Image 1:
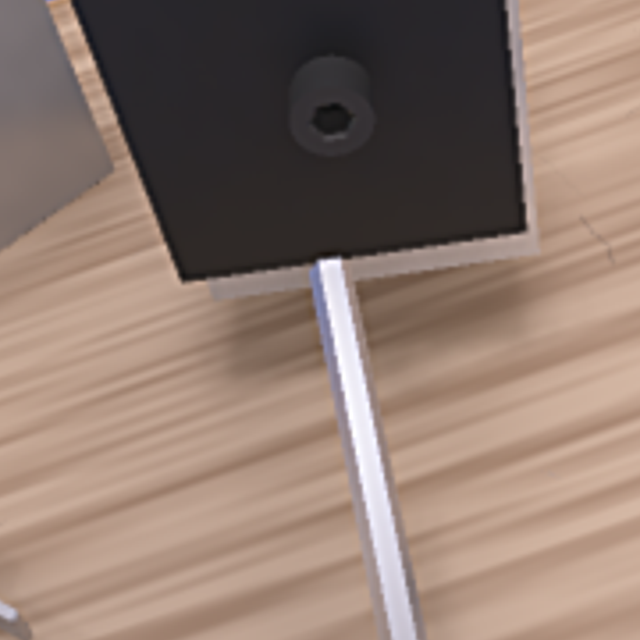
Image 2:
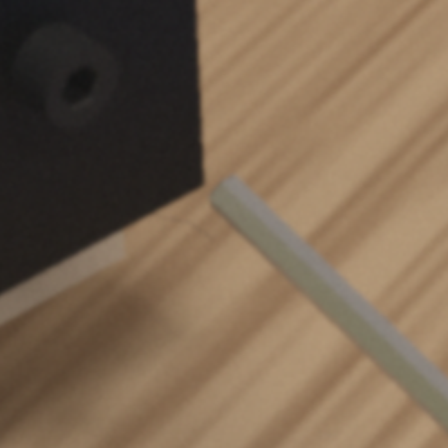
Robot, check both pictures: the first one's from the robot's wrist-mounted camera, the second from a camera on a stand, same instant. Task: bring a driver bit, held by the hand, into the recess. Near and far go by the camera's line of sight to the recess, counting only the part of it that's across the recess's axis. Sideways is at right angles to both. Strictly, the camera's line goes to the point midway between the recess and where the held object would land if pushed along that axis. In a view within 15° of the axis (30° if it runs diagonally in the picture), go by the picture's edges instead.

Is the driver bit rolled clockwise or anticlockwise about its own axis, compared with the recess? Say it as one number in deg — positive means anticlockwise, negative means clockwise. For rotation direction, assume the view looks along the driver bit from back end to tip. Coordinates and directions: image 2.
-8
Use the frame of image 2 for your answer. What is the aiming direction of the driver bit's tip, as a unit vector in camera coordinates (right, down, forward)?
[-0.69, -0.66, 0.30]
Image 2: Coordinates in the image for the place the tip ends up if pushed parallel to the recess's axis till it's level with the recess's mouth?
(77, 91)
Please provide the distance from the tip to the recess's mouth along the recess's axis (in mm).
24 mm
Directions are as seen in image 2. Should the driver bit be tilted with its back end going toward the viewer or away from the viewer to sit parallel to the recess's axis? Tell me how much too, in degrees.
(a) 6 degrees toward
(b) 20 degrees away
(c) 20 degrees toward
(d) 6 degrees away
c
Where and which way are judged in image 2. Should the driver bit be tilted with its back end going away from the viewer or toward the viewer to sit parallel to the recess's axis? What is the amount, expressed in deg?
Toward, 20 degrees
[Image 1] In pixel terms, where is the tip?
(329, 266)
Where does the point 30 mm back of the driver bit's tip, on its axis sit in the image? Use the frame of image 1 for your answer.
(384, 545)
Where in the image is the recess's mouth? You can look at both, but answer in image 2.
(81, 87)
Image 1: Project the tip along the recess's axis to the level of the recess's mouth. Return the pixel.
(327, 124)
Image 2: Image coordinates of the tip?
(221, 188)
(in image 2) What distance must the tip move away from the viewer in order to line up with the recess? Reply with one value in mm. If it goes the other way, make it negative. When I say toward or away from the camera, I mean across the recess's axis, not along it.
0
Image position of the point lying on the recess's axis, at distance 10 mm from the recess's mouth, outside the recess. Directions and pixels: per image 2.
(138, 126)
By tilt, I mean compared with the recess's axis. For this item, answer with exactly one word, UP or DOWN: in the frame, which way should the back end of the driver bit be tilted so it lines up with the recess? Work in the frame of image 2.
UP
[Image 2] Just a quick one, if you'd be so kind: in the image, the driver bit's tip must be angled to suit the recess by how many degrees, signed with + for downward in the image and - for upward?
+9°
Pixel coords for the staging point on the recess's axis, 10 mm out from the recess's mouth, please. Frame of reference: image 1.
(332, 175)
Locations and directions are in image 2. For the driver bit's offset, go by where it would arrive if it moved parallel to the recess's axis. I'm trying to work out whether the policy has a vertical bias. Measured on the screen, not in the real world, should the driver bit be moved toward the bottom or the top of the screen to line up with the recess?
Top
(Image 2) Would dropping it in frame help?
No
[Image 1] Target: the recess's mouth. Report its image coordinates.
(331, 122)
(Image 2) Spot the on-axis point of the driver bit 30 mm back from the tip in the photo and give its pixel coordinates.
(421, 380)
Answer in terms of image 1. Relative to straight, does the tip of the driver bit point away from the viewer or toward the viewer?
toward
